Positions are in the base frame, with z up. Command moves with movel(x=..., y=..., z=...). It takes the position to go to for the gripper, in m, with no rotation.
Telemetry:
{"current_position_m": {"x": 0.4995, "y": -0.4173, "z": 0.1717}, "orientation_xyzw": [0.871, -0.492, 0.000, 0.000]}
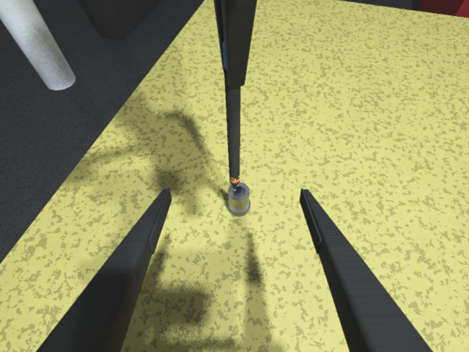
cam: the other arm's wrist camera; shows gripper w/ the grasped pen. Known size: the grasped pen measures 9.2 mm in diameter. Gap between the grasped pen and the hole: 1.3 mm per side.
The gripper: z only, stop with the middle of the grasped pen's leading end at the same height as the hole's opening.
movel(x=0.4995, y=-0.4173, z=0.1694)
